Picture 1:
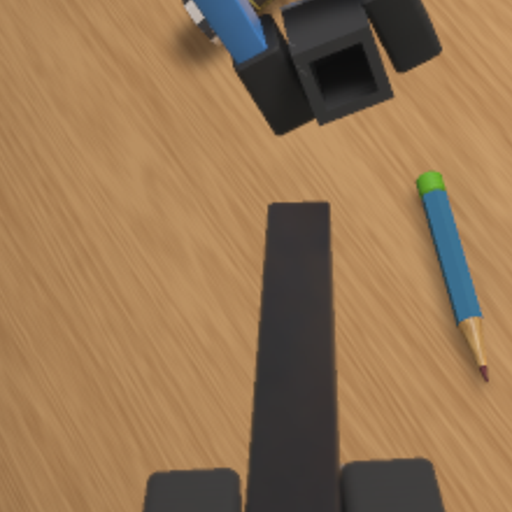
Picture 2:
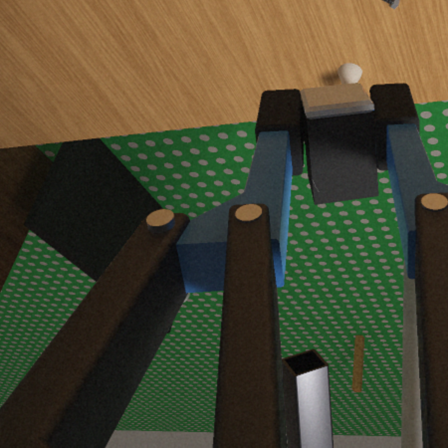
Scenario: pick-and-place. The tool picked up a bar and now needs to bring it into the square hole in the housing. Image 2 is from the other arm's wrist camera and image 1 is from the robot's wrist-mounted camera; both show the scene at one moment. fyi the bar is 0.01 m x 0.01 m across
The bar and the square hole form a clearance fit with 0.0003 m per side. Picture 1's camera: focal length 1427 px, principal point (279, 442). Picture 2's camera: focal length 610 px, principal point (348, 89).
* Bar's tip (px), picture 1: (299, 231)

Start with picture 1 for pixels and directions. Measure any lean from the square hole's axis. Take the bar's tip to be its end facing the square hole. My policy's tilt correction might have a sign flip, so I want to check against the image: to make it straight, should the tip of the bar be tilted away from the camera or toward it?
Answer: The tip should be tilted toward the camera.

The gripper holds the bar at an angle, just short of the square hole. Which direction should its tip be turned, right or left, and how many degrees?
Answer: Left, 3.7 degrees

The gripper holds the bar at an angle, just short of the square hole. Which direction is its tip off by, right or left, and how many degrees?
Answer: Right, 3.7 degrees
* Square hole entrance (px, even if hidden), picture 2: (341, 185)
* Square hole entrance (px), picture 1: (343, 77)
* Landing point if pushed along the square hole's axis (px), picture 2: (286, 196)
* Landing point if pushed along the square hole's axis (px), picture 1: (272, 97)
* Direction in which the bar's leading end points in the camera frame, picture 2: [-0.06, -0.99, -0.11]
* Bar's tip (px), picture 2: (304, 362)
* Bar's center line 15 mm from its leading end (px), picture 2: (308, 414)

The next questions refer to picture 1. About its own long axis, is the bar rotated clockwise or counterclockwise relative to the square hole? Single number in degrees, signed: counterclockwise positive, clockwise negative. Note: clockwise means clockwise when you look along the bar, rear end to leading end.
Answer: -18.3
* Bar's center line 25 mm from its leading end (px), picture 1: (298, 292)

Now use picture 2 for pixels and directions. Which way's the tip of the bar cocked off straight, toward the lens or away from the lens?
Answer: Away

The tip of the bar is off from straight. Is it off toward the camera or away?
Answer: away
